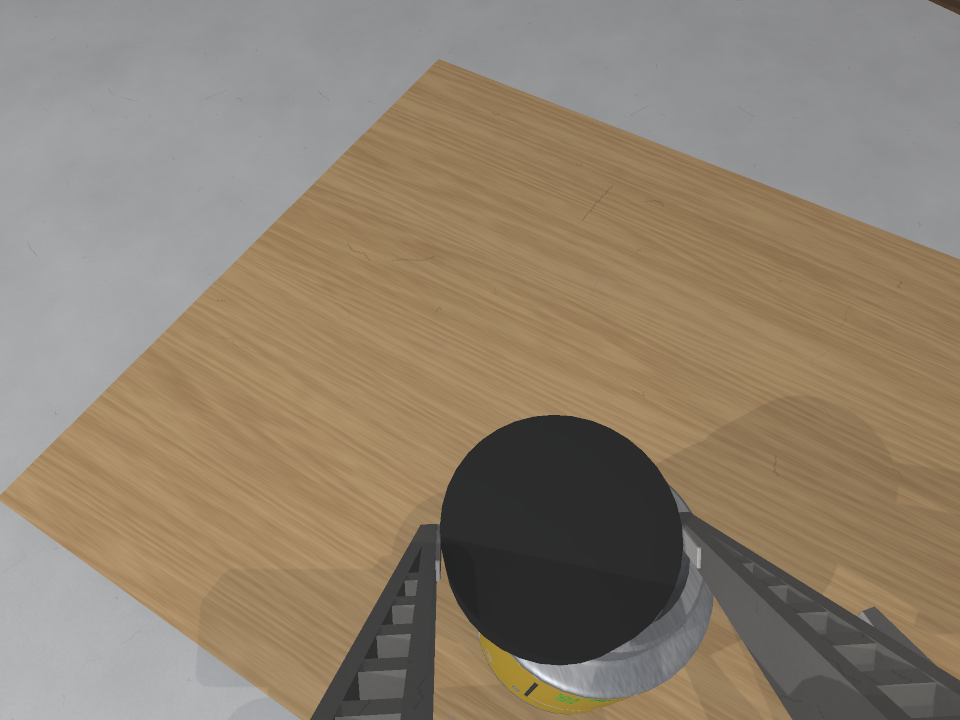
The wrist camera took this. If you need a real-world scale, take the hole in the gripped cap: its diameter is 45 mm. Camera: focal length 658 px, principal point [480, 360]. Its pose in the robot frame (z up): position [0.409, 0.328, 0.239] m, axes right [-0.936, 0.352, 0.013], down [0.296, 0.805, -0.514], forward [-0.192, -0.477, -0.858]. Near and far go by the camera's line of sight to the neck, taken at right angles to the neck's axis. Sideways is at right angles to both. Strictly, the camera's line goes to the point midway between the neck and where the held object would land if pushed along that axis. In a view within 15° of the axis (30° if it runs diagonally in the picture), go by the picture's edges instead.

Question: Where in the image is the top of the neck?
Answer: [609, 546]
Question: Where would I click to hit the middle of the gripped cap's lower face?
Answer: [552, 546]
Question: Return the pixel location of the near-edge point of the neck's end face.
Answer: [566, 631]
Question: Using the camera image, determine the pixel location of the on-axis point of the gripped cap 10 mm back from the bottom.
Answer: [557, 534]
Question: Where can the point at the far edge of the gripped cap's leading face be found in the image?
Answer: [601, 458]
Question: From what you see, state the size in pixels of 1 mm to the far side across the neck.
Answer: 4.2
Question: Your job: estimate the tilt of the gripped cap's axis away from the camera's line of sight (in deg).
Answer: 14.8
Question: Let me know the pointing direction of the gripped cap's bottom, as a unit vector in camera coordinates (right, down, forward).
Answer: [0.00, 0.49, 0.87]
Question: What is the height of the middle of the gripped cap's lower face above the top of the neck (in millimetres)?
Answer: 2.8
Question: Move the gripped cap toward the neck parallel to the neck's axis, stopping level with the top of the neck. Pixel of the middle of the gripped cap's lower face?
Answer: [551, 549]
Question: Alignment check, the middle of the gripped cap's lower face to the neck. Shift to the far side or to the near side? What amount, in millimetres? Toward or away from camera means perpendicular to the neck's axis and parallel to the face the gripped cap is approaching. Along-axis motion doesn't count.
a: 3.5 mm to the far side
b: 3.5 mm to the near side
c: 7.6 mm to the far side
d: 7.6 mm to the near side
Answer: c
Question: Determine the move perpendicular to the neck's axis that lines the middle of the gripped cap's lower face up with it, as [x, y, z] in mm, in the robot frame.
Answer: [-12.8, 4.0, 0.0]
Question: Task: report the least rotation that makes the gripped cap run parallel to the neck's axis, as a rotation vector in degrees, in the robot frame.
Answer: [1, -1, 0]
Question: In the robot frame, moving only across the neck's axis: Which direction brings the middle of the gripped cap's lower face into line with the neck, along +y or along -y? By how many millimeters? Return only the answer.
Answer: 4.0 mm +y
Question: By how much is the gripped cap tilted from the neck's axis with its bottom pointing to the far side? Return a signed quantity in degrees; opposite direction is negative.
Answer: 1.8
